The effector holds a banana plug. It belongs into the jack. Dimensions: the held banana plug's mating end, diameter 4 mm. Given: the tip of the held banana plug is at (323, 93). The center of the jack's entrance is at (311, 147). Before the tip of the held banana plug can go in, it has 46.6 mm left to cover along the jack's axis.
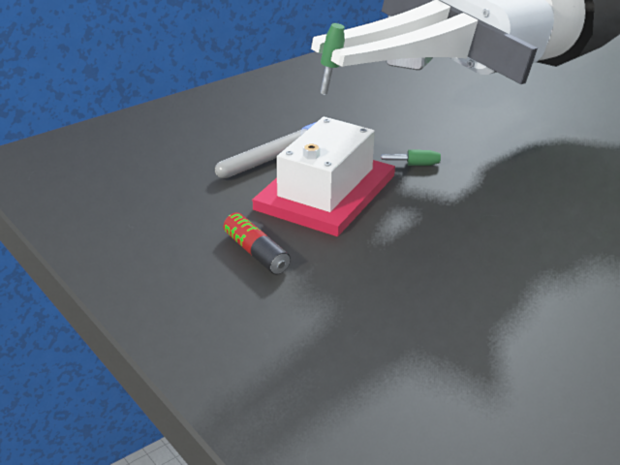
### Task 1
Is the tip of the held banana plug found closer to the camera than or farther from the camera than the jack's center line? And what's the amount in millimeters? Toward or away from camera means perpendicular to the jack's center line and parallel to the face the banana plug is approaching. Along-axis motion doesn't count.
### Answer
23 mm closer

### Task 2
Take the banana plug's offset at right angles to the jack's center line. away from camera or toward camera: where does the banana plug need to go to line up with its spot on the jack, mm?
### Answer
away from camera, 23 mm

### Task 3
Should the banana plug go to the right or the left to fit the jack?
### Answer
It should go to the left.

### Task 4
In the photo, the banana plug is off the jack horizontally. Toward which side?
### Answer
The right side
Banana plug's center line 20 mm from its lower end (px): (330, 60)
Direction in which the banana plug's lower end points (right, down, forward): [-0.18, 0.82, 0.54]
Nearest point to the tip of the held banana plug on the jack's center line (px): (312, 76)
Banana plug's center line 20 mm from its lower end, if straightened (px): (324, 60)
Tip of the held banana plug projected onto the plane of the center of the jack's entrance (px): (322, 166)
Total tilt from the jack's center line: 10°
